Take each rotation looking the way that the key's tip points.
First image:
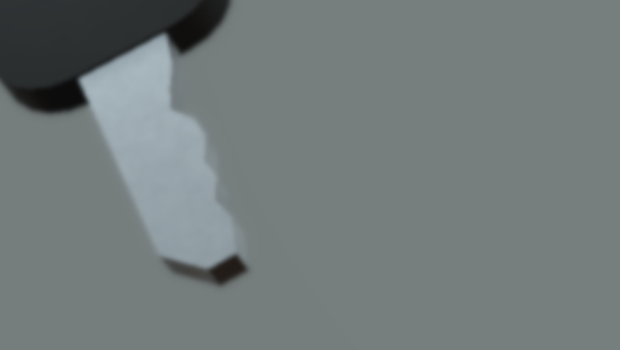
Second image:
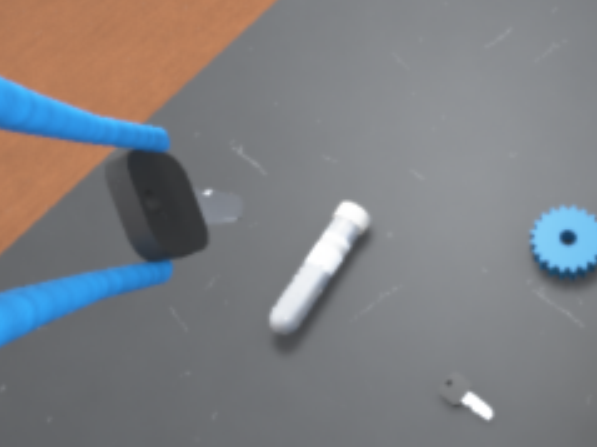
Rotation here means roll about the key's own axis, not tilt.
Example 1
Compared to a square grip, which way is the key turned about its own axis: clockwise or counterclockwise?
counterclockwise
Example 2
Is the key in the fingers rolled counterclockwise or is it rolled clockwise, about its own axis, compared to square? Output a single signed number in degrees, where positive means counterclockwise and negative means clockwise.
+19
